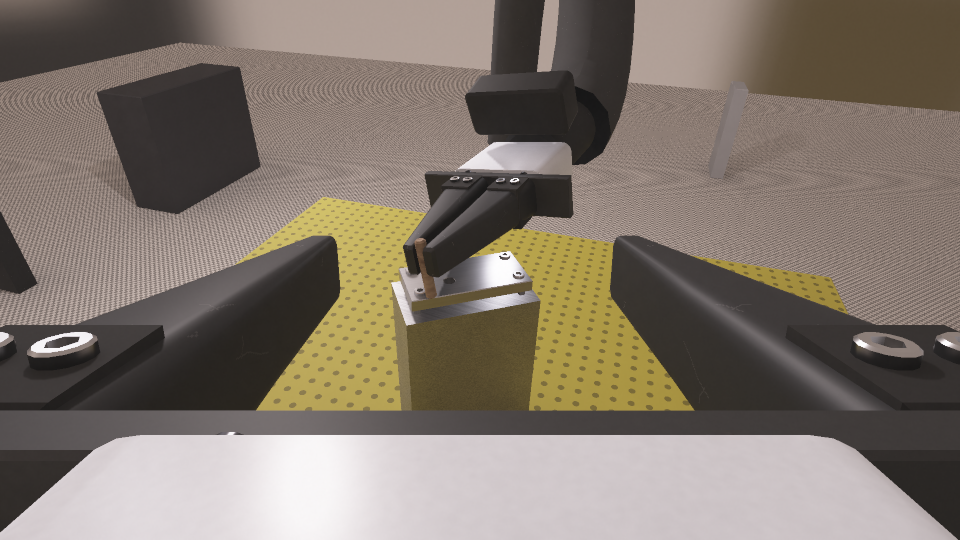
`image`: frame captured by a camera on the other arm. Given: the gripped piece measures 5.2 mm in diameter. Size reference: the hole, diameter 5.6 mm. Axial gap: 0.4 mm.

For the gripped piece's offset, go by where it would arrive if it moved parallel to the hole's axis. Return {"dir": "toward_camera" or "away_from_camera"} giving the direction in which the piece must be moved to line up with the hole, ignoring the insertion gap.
{"dir": "away_from_camera"}
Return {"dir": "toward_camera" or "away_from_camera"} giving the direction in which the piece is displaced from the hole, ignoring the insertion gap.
{"dir": "toward_camera"}
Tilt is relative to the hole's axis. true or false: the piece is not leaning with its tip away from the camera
true
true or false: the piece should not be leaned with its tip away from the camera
false
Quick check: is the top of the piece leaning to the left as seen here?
Yes.
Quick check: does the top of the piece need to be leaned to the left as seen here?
No.
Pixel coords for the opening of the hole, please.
[449, 280]
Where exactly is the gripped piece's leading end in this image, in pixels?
[431, 296]
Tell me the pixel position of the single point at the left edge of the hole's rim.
[443, 280]
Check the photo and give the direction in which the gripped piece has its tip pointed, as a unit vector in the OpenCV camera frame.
[0.14, 0.86, 0.48]
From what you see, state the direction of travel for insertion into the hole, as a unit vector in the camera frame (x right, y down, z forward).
[-0.02, 0.84, 0.54]
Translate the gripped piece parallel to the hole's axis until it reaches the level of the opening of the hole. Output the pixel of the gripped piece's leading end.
[431, 297]
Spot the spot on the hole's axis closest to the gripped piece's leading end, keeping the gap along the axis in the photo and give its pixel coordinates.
[449, 279]
